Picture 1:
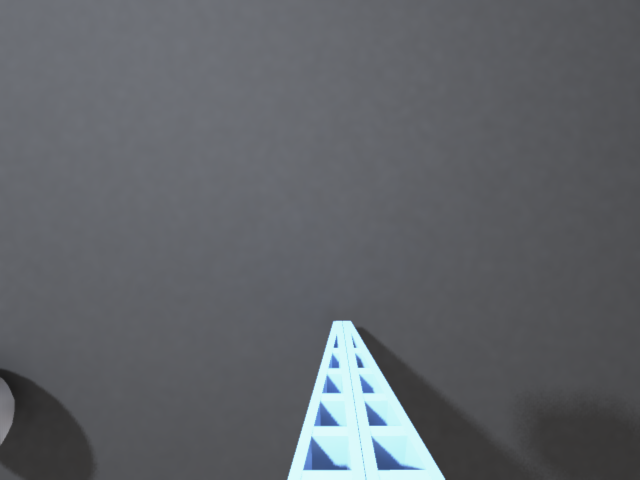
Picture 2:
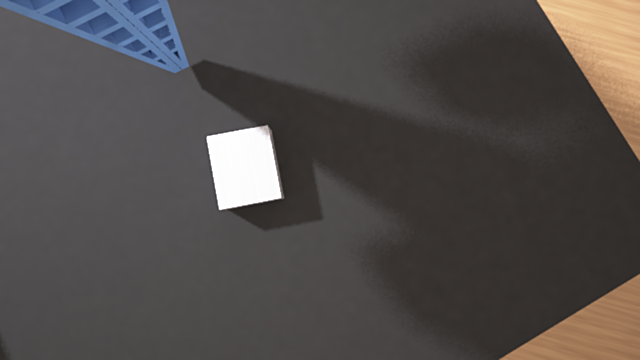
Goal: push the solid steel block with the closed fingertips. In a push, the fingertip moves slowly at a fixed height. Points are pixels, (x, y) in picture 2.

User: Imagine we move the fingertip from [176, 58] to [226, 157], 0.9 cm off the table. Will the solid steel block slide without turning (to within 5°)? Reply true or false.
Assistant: false
